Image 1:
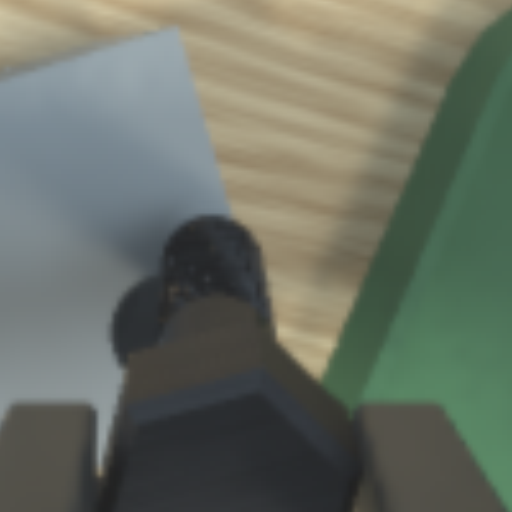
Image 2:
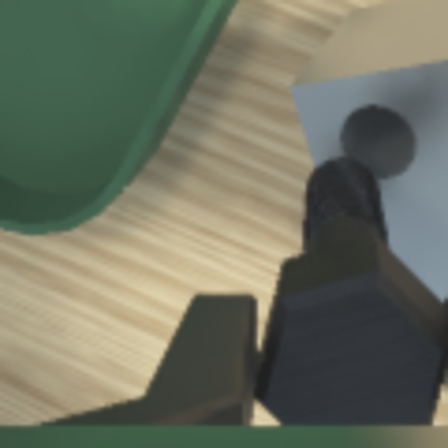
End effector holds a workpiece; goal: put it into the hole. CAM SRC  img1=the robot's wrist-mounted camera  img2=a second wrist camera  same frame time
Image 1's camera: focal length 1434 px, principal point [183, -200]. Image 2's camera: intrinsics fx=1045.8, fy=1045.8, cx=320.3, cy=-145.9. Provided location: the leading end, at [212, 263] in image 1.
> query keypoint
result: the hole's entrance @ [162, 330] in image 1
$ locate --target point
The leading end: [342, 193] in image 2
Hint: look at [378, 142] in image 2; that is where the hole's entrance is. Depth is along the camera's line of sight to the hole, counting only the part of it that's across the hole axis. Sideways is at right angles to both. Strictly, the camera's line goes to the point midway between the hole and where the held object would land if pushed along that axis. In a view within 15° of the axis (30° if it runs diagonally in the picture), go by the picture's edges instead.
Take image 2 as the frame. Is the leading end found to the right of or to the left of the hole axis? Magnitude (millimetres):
Left, 1 mm
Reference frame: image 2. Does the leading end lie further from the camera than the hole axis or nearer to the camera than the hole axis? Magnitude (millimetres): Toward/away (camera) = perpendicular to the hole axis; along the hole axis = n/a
Further, 9 mm
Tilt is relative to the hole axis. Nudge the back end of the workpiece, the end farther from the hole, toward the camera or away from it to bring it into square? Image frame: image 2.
Away from it
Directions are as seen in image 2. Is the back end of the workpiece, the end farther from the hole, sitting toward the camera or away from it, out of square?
Toward the camera
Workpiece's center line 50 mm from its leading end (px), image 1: [224, 465]
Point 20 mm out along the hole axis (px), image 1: [218, 359]
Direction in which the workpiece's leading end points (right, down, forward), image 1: [0.00, 0.00, 1.00]
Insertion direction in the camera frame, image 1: [-0.30, 0.20, 0.93]
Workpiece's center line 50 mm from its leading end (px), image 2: [351, 340]
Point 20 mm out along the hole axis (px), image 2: [342, 206]
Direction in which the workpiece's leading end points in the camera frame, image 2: [0.00, 0.00, 1.00]
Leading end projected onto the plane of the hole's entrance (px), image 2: [348, 181]
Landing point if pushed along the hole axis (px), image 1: [201, 260]
